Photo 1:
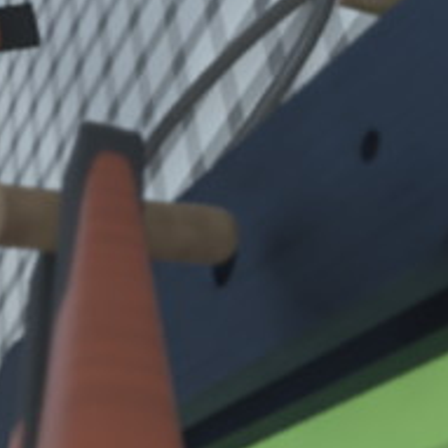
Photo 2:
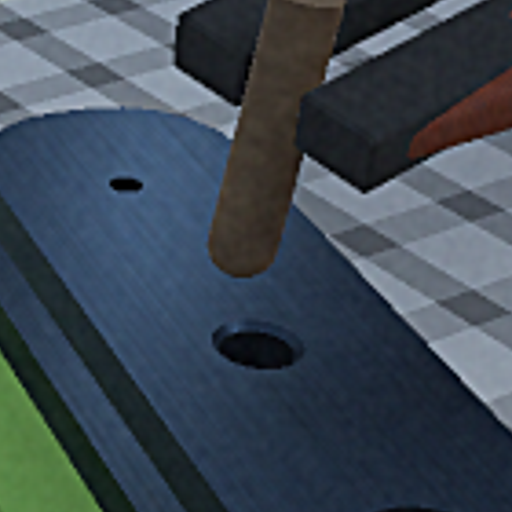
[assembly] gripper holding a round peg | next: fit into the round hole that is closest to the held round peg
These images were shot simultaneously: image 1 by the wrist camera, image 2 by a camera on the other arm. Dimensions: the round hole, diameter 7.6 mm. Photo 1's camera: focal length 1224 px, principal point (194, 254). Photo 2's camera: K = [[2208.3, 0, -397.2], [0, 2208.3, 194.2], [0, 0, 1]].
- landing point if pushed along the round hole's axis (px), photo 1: (254, 242)
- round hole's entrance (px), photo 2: (257, 344)
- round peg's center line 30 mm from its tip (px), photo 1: (9, 216)
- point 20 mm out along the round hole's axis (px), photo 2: (282, 175)
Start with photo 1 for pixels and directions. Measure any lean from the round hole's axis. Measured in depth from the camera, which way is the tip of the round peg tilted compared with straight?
Away from the camera
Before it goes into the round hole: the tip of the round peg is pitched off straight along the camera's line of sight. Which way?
Away from the lens
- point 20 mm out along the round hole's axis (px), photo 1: (80, 228)
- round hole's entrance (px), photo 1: (220, 258)
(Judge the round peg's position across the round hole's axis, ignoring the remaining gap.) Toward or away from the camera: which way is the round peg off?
Toward the camera
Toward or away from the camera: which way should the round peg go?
Away from the camera
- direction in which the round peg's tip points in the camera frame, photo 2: [-0.10, 0.89, 0.45]
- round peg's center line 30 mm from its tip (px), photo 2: (303, 12)
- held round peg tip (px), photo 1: (234, 237)
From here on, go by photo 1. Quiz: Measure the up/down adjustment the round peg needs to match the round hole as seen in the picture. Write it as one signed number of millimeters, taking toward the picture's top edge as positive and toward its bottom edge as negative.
-3 mm
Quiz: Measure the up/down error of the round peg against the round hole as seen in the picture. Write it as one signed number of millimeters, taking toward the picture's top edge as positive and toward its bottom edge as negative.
+3 mm
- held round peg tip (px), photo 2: (235, 273)
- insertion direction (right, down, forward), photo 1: [0.89, 0.19, 0.42]
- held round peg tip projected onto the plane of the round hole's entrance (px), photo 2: (231, 296)
